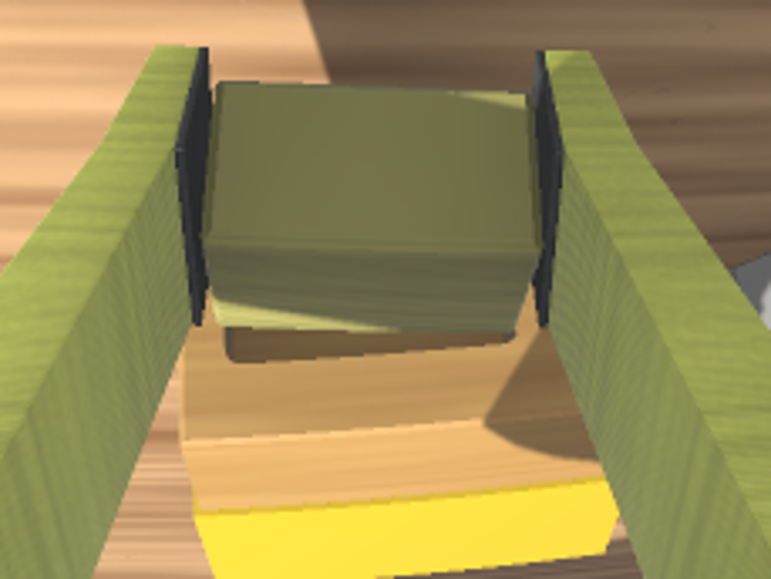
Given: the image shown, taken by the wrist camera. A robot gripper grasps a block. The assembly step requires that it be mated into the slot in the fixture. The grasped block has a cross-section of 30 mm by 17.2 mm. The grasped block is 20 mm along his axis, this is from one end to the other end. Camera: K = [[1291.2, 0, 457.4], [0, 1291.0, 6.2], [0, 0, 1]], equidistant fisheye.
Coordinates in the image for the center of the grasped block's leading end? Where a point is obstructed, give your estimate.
(366, 257)
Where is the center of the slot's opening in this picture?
(365, 281)
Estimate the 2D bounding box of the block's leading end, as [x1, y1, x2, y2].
[225, 188, 505, 328]
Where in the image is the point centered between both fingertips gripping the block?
(371, 136)
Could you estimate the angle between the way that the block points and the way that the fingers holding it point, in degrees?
64.2 degrees
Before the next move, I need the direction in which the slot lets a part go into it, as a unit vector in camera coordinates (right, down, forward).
[-0.04, 0.71, 0.70]
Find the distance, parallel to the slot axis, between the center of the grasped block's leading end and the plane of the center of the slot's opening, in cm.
1.15 cm
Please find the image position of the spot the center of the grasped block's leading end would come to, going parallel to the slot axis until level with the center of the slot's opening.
(368, 316)
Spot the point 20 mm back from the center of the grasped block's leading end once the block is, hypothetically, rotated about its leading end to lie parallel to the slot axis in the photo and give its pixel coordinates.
(363, 133)
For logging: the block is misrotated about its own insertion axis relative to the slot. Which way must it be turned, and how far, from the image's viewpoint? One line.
counterclockwise 5.4 degrees
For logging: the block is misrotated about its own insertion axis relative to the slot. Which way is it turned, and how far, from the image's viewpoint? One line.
clockwise 5.4 degrees
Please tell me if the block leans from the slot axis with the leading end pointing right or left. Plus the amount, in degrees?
Left, 2.5 degrees
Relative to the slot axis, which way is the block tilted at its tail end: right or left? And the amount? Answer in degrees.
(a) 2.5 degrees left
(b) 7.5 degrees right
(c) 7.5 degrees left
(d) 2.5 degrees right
d
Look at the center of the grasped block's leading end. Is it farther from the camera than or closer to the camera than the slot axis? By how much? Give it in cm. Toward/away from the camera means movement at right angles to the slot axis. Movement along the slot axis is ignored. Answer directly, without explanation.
Closer, 0.46 cm
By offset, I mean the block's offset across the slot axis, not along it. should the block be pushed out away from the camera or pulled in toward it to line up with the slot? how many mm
pushed out away from the camera, 4.6 mm
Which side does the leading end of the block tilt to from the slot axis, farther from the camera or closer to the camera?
Farther
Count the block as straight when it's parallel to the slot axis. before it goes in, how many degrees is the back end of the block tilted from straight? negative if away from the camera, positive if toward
+9.1°
